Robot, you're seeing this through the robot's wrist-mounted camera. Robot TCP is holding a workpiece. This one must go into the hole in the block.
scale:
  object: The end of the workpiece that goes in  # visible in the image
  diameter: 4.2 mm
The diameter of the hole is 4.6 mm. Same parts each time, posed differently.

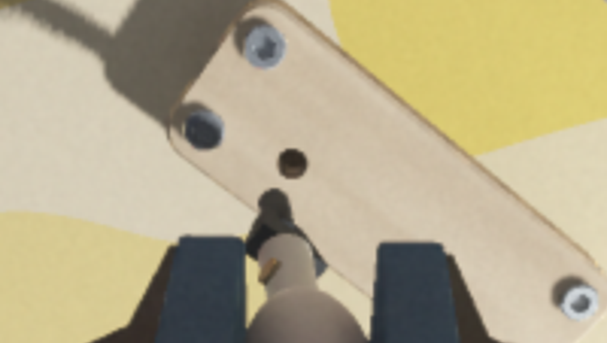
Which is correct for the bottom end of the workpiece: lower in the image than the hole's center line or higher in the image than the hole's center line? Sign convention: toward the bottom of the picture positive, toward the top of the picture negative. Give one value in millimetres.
2
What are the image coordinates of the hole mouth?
(292, 164)
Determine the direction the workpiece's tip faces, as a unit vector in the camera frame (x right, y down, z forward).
[-0.11, -0.53, 0.84]

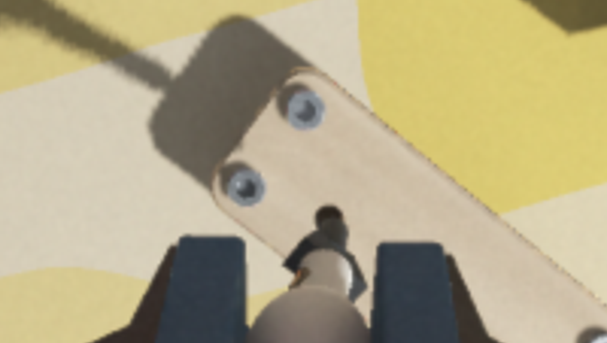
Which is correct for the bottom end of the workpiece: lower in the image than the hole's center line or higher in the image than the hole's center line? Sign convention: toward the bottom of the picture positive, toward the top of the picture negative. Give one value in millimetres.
-1
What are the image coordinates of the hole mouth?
(329, 219)
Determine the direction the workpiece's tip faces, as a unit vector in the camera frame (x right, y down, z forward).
[0.09, -0.43, 0.90]

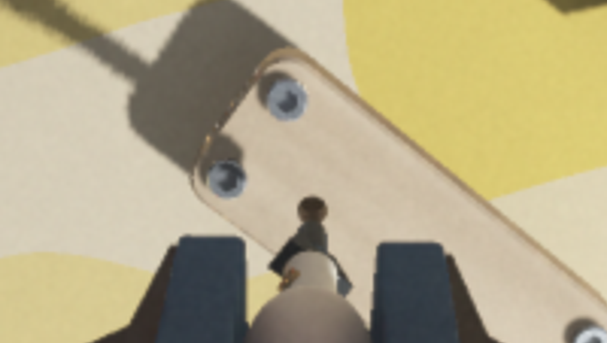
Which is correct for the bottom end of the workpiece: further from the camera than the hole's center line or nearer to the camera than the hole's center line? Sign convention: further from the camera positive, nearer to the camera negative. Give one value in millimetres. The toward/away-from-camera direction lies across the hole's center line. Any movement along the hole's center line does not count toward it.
0
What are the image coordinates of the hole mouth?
(312, 210)
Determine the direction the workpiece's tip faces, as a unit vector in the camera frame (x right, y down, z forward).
[0.01, -0.41, 0.91]

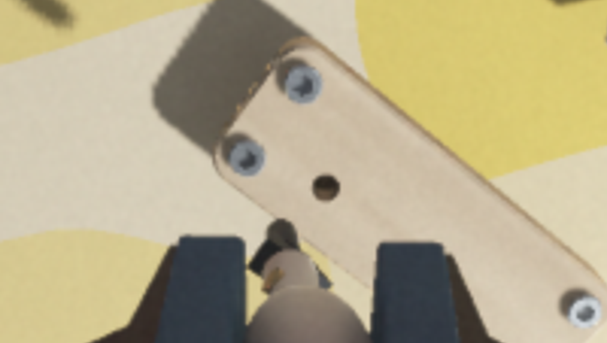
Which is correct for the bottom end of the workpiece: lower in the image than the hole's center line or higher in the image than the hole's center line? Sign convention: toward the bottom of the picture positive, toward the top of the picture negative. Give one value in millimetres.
0
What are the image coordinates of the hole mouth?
(325, 188)
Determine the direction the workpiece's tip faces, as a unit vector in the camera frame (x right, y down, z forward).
[-0.09, -0.42, 0.90]

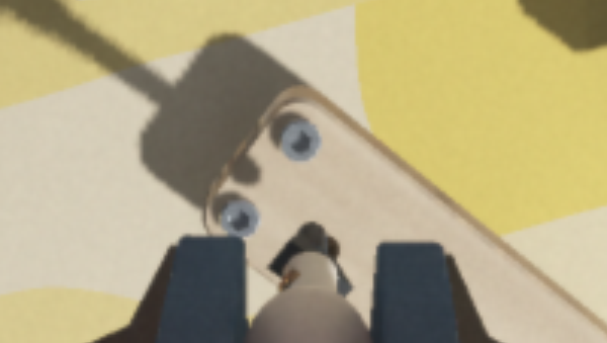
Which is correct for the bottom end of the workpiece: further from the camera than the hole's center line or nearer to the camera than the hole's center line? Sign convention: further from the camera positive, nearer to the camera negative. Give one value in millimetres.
-5
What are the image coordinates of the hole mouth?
(324, 249)
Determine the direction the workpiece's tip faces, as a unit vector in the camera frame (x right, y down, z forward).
[0.01, -0.41, 0.91]

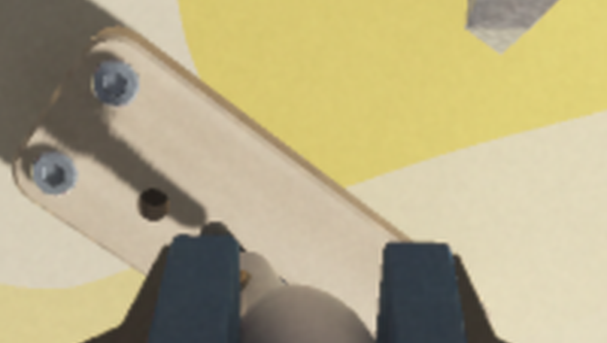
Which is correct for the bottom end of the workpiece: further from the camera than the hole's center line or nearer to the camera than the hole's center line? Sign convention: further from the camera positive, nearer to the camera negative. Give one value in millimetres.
3
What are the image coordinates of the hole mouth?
(153, 205)
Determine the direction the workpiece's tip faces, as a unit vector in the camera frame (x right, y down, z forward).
[-0.31, -0.40, 0.86]
